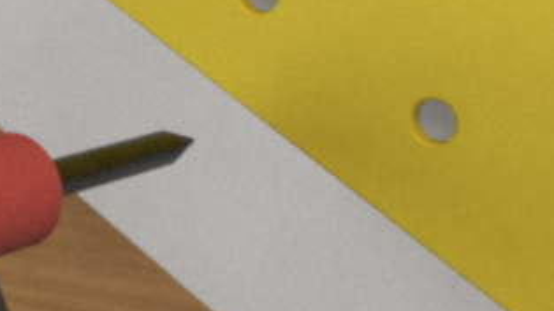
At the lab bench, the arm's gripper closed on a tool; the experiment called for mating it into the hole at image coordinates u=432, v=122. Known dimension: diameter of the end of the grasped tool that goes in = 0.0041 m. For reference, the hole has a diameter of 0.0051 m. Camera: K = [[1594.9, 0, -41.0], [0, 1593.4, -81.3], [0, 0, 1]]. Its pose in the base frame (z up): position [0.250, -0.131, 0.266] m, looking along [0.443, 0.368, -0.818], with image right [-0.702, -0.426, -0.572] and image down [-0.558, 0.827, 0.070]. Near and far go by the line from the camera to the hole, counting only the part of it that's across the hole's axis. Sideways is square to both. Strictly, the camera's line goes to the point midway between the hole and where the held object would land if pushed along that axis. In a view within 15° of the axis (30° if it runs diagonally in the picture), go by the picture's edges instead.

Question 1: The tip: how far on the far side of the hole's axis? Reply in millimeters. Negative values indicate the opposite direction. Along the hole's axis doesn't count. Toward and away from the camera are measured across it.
23.9
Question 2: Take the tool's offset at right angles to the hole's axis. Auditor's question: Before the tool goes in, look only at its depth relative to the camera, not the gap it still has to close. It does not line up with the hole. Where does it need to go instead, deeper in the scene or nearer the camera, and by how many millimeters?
Nearer the camera, 23.9 mm
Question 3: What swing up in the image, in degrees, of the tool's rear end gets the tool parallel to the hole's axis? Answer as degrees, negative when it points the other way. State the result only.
-4
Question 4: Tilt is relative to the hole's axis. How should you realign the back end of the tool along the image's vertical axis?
Tilt it down
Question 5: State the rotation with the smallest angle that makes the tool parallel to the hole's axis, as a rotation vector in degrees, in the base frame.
[1, -5, 0]
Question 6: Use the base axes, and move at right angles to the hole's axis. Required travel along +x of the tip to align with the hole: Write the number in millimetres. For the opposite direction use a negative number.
-20.0
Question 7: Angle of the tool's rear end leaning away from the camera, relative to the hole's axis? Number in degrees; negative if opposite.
3
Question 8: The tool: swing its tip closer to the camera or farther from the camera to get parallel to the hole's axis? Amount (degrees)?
Farther, 3°
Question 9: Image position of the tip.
(192, 140)
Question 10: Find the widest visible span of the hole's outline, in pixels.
46 px
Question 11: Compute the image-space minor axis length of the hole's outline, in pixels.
42 px
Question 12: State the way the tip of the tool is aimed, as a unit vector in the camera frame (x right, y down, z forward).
[0.63, -0.04, 0.77]
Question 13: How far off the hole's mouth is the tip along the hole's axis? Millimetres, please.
10.0 mm
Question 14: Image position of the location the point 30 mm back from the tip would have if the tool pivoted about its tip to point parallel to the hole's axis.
(61, 193)
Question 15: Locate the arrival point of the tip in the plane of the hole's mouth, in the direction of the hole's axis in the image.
(228, 125)
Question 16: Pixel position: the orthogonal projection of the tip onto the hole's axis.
(402, 138)
